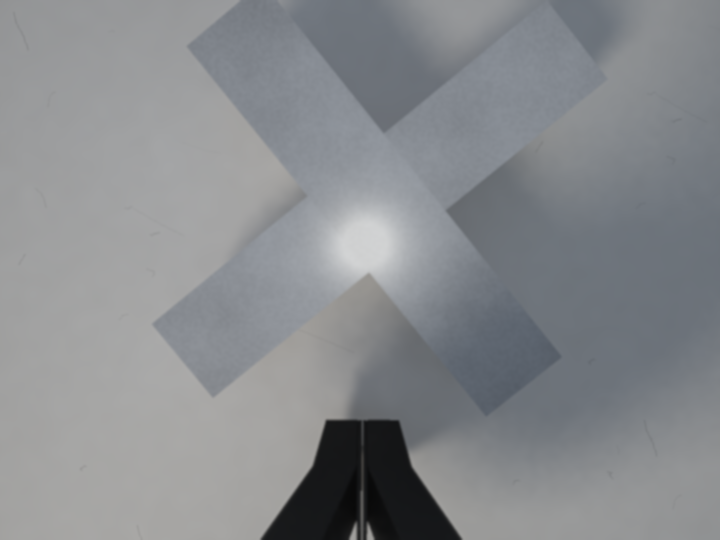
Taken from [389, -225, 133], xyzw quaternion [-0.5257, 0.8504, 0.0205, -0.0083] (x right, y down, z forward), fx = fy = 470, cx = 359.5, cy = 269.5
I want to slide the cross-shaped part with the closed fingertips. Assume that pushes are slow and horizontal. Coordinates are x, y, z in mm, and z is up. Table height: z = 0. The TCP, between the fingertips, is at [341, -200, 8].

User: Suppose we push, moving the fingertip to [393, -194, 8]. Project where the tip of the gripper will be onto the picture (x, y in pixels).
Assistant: [256, 287]

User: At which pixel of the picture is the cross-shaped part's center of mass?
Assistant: [374, 209]

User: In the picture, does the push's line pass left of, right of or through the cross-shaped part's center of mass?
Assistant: Left of it

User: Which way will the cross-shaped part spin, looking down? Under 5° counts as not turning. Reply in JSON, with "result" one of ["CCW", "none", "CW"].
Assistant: {"result": "CW"}
